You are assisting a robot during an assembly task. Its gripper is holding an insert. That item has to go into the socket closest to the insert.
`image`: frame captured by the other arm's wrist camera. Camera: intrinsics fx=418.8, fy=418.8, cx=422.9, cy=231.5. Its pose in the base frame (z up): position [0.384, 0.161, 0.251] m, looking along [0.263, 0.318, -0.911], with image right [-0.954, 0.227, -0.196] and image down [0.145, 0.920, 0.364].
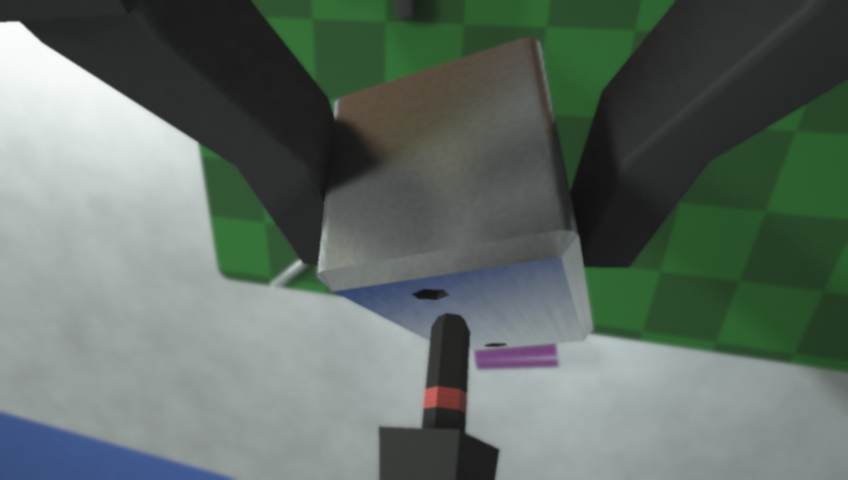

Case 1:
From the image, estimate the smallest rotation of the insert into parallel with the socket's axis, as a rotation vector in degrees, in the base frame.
[-8, -3, 3]
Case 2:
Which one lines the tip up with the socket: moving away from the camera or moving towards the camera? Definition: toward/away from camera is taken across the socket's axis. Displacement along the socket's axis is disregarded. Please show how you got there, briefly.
Tip at (451, 318), socket at (430, 294)
Gap along the axis ≈ 4.1 mm
Pushed straight in, it lands at (450, 290)
Its miss has a component of 4.0 px towards the camera
Scale that way ≈ 2.08 px/mm
Offset = 4.0 / 2.08 = 1.9 mm
So: Away
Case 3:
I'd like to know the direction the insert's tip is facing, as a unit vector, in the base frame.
[-0.08, -0.58, -0.81]
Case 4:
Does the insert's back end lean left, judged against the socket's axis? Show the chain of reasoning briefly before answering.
Tip at (451, 318)
10 mm back along its center line: (446, 391)
If it were straight, that would be at (455, 393)
The difference has a component of 8.7 px left
At about 7.72 px/mm, that's 8.7 / 7.72 = 1.1 mm
Its back end leans asin(1.1 / 10) = 6° that way, so its tip points right
So: Yes
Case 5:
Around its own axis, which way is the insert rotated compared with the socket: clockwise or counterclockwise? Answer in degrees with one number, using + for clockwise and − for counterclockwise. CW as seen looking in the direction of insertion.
-4
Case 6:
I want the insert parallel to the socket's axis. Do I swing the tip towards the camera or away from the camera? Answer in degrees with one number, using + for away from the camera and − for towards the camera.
-7
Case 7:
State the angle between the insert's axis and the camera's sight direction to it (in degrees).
69
